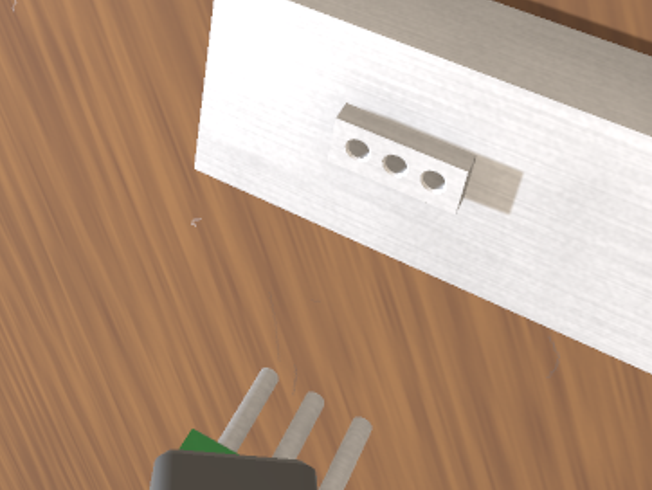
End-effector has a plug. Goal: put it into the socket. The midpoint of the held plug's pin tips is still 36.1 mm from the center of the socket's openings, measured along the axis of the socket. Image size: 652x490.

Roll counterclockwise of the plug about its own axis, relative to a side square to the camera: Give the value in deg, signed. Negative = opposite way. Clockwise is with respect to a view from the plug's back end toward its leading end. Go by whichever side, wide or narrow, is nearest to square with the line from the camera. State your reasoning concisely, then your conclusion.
Across its leading end, its midline runs from (261, 371) to (370, 429)
Square to the camera, that would run from (263, 366) to (368, 434)
So it's rolled about 8° counterclockwise
Final answer: 8
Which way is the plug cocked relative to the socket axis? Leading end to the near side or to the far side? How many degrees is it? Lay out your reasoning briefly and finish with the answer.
If it were straight, the plug would be seen about 54° from end-on
It's seen about 52° from end-on
Its back end leans 54 - 52 = 2° to the near side, so its leading end points to the far side
Final answer: 2 deg to the far side
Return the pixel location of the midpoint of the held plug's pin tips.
(315, 399)
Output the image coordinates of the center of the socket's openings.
(395, 166)
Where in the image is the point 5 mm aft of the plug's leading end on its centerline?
(295, 437)
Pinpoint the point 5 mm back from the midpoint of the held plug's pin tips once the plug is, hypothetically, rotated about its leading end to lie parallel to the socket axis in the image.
(294, 438)
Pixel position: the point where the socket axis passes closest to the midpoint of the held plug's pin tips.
(273, 377)
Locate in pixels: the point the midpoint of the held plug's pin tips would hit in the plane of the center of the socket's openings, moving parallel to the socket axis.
(429, 181)
